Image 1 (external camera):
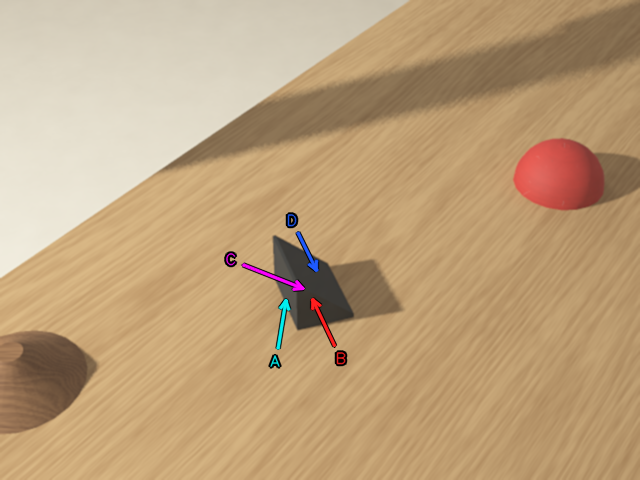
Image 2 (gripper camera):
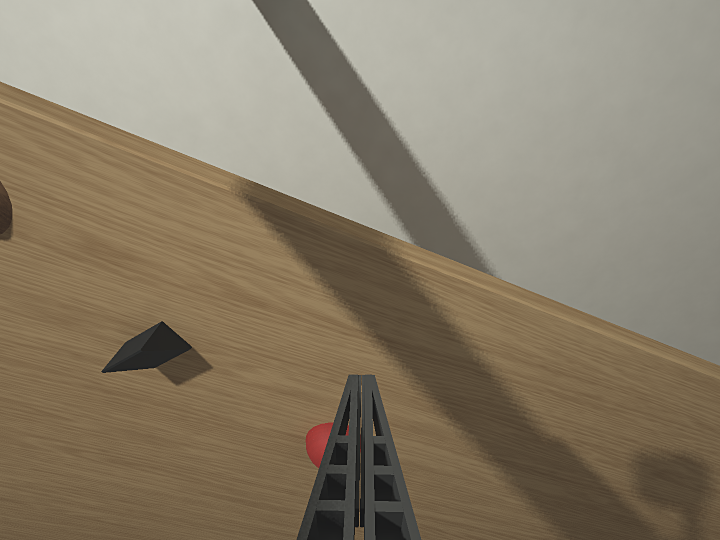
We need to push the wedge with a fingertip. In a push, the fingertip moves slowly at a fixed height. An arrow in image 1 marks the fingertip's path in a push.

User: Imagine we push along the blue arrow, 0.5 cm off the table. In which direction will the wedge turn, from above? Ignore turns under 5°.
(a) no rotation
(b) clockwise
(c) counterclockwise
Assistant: b
